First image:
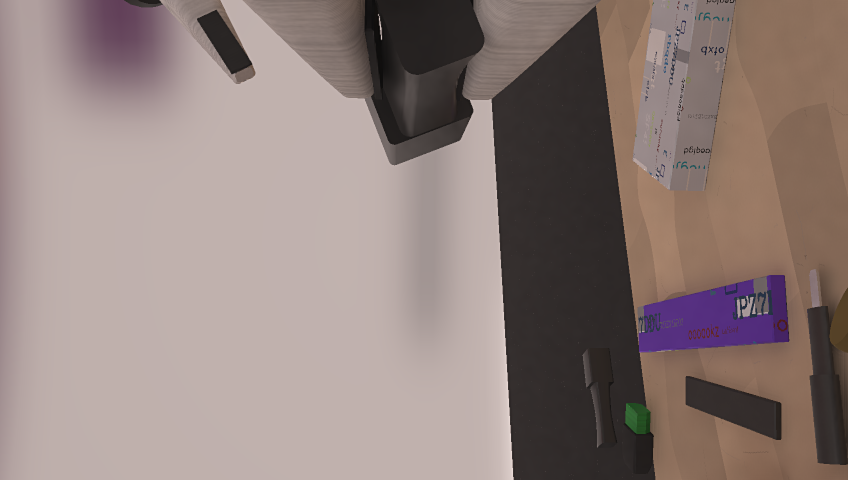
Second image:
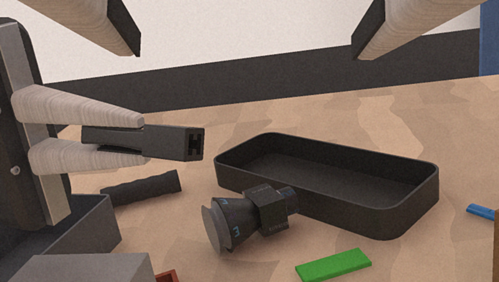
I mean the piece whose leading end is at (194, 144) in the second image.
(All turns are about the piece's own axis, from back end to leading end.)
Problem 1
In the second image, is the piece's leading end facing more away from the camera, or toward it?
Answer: Toward
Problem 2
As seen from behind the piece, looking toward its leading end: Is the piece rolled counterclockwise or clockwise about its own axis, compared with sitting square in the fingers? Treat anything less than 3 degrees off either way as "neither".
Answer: Counterclockwise
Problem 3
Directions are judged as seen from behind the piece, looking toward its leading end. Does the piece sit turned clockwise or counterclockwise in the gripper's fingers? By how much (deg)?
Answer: Counterclockwise, 22 degrees
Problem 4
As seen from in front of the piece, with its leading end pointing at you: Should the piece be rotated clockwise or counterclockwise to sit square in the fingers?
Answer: Counterclockwise
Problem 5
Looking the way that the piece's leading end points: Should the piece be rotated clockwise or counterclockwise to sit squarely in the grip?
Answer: Clockwise
